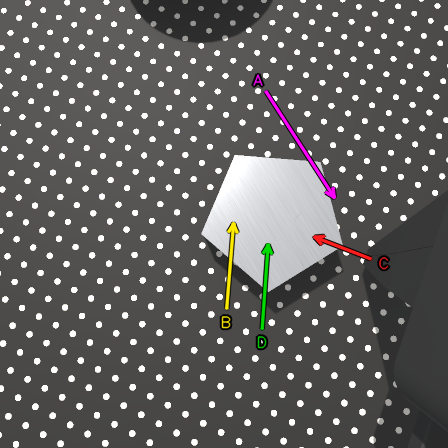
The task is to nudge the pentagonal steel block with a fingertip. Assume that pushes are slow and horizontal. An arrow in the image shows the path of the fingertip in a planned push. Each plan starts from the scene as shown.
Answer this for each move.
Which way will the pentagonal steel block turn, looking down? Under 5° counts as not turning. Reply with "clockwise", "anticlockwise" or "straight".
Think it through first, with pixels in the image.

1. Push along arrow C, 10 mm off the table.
Center of mass: [270, 219]
Path: [370, 258] to [314, 237]
The line of the push goes through the center of mass.
That leaves almost no lever to turn it.
Answer: straight

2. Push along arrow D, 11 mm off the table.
Center of mass: [270, 219]
Path: [262, 328] to [268, 245]
The line of the push goes through the center of mass.
That leaves almost no lever to turn it.
Answer: straight
